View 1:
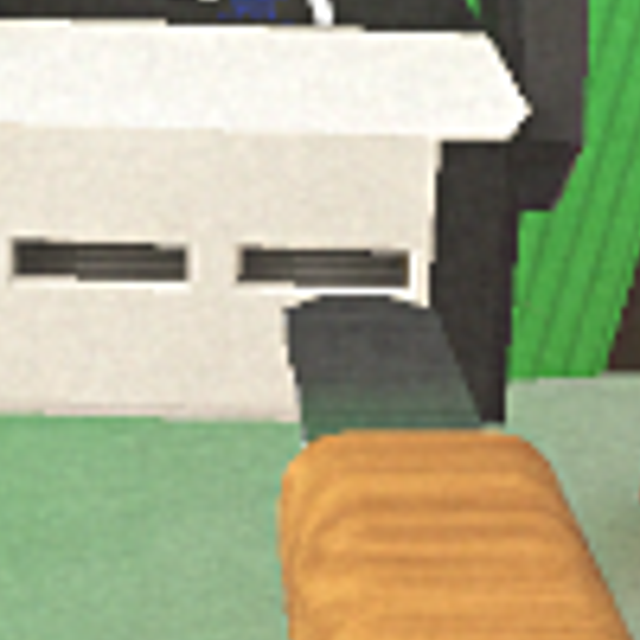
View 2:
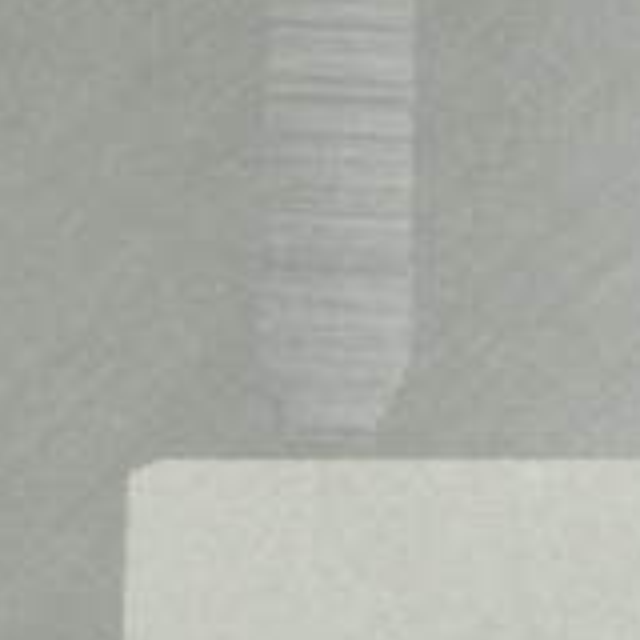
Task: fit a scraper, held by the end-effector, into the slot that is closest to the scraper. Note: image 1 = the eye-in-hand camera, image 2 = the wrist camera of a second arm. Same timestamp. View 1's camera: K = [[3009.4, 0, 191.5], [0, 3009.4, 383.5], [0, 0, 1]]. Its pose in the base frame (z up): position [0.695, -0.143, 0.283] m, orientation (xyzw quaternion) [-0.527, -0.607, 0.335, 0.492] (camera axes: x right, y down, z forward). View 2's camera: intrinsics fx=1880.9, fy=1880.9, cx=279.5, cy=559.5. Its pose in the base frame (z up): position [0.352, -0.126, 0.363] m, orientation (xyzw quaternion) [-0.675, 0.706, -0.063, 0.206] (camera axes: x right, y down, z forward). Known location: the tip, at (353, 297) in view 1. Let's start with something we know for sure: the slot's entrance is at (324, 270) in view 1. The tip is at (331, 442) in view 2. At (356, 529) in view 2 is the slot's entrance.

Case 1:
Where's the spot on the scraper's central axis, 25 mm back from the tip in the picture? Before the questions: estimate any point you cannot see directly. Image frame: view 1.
(370, 357)
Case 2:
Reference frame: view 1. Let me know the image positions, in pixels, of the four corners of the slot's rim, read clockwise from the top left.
(240, 249), (411, 254), (409, 291), (238, 286)
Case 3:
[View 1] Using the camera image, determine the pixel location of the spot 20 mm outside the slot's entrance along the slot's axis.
(341, 336)
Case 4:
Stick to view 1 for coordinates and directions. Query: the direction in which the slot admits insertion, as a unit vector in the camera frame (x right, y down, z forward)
[-0.03, -0.33, 0.94]
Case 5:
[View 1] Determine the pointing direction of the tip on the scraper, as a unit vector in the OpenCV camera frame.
[-0.01, -0.23, 0.97]
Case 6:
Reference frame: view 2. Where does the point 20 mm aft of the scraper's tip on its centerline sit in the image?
(336, 242)
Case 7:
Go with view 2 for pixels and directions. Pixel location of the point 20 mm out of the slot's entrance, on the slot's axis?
(352, 332)
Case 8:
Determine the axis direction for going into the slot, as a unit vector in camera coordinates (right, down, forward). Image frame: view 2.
[0.00, 0.92, -0.40]
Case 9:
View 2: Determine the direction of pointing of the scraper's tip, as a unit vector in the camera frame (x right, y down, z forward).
[-0.03, 0.95, -0.30]
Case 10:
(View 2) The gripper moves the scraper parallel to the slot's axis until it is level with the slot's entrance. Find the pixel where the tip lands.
(332, 529)
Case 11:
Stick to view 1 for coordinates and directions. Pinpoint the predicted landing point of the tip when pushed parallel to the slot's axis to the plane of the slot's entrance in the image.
(346, 270)
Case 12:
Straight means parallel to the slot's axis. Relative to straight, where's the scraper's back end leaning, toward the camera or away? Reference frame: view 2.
It's leaning toward the camera.
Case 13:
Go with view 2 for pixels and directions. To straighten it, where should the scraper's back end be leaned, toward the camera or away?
It should be leaned away from the camera.
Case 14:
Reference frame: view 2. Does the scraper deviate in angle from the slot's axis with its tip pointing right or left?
Left
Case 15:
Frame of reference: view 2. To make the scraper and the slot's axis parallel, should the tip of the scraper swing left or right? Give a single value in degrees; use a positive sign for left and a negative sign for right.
-2
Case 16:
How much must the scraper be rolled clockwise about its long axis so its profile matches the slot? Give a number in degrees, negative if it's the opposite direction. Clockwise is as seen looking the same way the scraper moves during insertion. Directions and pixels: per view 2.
2
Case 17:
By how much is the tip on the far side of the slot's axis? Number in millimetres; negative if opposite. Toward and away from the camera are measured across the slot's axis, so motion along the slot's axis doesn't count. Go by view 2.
-0.1
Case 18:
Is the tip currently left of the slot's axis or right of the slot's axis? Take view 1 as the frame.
Right
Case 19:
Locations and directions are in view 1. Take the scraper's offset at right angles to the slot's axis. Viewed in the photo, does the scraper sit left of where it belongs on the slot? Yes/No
No
